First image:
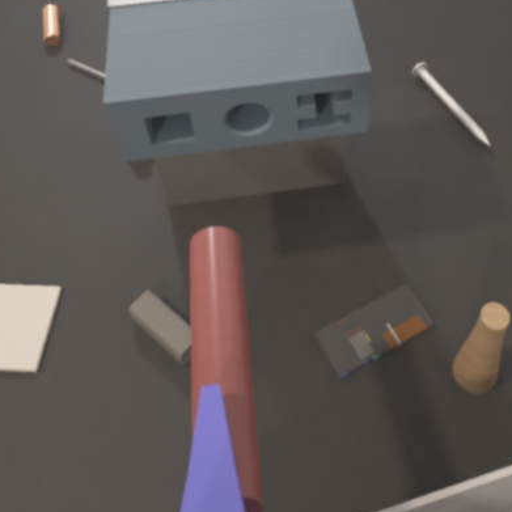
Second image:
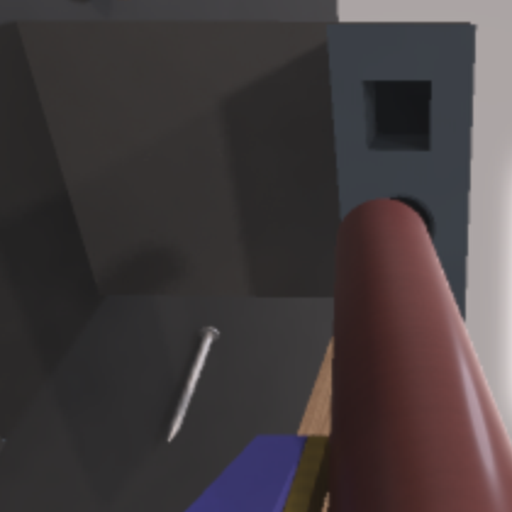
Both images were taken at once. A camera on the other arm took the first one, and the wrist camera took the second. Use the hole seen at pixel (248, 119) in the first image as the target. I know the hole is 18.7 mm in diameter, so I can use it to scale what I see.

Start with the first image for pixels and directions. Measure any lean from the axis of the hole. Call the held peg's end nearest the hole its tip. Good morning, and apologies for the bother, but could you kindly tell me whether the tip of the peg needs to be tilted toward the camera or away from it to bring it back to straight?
Toward

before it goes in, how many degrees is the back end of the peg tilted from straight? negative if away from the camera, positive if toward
+9°

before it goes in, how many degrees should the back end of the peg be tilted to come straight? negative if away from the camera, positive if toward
-9°

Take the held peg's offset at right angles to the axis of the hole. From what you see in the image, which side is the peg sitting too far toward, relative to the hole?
The left

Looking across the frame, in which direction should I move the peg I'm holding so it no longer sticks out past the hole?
To the right.
